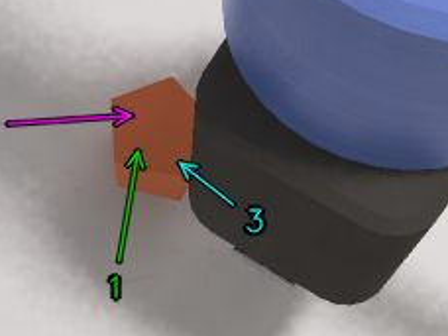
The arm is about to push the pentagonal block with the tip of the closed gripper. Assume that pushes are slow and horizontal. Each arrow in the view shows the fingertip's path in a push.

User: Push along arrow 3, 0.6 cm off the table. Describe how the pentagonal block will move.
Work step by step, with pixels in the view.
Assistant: The push goes from [233, 204] to [180, 163].
In the view, it goes mostly left.
The center of mass is at [158, 140]. Projected to the push's height, it's at [158, 146].
The push's line passes through the center of mass.
Pushing left, through the center of mass, slides it with almost no turn.
Answer: It slides along with almost no turn.
